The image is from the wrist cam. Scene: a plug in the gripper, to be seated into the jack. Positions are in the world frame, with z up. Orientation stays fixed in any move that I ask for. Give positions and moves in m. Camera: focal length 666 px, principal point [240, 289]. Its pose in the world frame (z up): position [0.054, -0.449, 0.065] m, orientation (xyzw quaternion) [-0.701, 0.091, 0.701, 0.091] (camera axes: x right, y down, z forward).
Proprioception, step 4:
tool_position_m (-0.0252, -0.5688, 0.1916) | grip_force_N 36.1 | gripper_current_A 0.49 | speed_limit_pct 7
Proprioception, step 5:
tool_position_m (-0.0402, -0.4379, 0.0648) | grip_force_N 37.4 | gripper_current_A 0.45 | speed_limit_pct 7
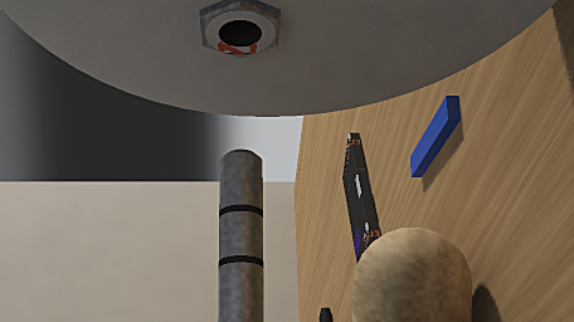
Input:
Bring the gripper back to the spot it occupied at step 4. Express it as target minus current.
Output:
(0.0150, -0.1309, 0.1268)
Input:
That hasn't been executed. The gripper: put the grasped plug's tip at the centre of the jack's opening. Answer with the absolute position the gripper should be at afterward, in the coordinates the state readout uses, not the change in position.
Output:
(-0.0402, -0.4170, 0.0650)
